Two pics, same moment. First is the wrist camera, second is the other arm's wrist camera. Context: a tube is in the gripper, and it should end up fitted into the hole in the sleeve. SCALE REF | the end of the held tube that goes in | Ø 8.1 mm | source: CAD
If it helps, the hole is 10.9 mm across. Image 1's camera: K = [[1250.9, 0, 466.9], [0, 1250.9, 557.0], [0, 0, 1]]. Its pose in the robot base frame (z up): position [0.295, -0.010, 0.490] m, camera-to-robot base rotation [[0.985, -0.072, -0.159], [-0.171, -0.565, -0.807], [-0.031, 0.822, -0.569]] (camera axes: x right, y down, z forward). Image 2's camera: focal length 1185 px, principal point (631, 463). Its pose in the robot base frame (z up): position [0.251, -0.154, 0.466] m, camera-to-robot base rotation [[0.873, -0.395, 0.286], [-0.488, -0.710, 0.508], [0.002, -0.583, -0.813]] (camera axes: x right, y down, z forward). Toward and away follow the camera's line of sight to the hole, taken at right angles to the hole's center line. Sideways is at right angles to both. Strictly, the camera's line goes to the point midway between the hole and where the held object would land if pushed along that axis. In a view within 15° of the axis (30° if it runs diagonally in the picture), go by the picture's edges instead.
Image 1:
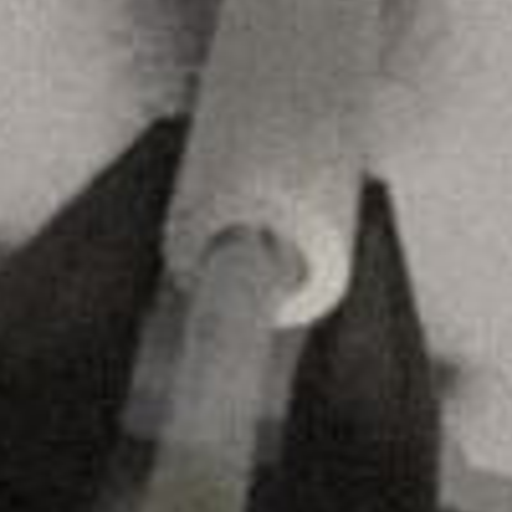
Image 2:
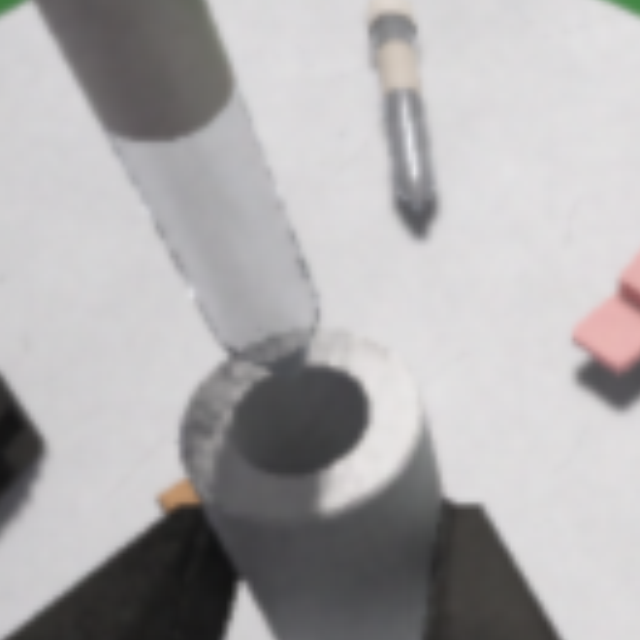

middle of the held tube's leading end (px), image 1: (250, 229)
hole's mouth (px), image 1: (256, 264)
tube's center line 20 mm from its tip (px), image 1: (217, 396)
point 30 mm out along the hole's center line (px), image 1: (213, 500)
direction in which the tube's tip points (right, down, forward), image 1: [0.07, -0.89, 0.46]
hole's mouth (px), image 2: (301, 417)
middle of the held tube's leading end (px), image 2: (290, 368)
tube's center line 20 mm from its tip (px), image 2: (214, 200)
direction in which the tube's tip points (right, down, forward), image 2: [-0.01, 0.47, 0.88]
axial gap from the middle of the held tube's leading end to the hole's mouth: 0.3 mm
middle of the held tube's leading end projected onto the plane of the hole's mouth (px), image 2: (291, 370)
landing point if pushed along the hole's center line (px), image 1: (250, 227)
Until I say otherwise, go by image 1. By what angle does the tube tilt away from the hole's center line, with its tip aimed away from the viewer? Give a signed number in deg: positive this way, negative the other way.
-6.8
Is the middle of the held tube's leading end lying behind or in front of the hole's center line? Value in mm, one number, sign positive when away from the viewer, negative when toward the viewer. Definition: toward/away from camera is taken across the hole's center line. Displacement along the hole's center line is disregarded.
-4.8
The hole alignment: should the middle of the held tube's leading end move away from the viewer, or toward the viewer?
away
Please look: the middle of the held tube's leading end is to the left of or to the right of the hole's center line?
left
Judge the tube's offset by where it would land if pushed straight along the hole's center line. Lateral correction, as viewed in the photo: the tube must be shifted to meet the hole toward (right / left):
Right
